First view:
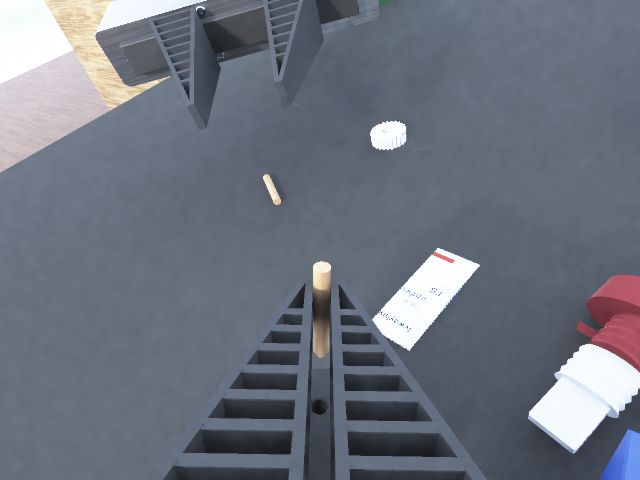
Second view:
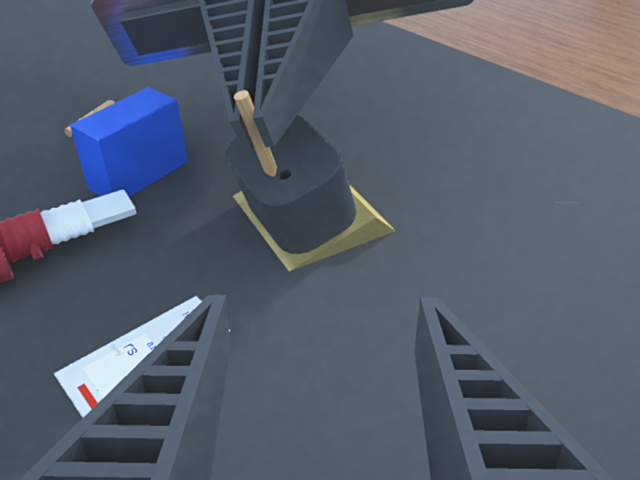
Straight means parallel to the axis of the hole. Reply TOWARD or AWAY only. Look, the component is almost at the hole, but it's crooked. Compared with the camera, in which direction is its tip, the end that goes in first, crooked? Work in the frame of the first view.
AWAY

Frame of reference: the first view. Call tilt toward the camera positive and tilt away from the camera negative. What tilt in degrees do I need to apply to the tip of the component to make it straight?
+2°

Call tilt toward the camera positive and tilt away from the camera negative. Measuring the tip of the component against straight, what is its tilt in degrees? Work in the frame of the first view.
-2°

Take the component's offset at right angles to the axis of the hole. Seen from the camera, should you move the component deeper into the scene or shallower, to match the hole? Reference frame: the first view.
Shallower
